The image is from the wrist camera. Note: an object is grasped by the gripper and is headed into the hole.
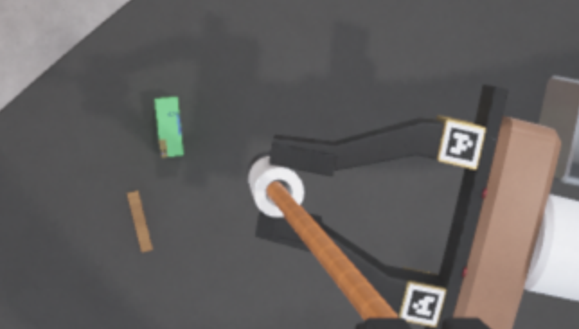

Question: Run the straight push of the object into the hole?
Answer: Not yet. Tilt the object's tail end 6° left and 3° up in the image, pivoting on its leading end. Move the object 3 mm right and 3 mm down in the image. Then push it straight in.
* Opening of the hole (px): (278, 192)
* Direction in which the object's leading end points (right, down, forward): [-0.12, -0.33, 0.93]
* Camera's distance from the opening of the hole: 30.1 cm

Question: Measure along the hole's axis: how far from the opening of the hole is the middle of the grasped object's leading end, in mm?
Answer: Can't tell exactly from nearly end-on: about 0 to 20 mm. A look from the side would help.
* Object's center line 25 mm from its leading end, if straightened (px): (281, 204)
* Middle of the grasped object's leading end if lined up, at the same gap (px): (281, 197)
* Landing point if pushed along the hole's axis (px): (272, 185)
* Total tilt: 7°
